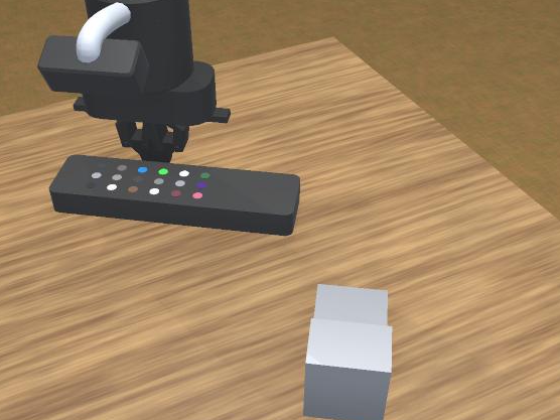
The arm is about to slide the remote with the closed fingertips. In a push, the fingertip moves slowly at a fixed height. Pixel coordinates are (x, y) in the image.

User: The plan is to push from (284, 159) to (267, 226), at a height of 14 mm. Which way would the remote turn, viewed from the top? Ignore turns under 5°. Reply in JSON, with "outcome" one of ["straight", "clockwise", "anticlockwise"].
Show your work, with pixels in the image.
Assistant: In the image, it goes mostly down.
The center of mass is at (175, 193). Projected to the push's height, it's at (175, 188).
The push's line passes right of the center of mass.
Pushing down, right of the center of mass, turns it clockwise.
Answer: {"outcome": "clockwise"}
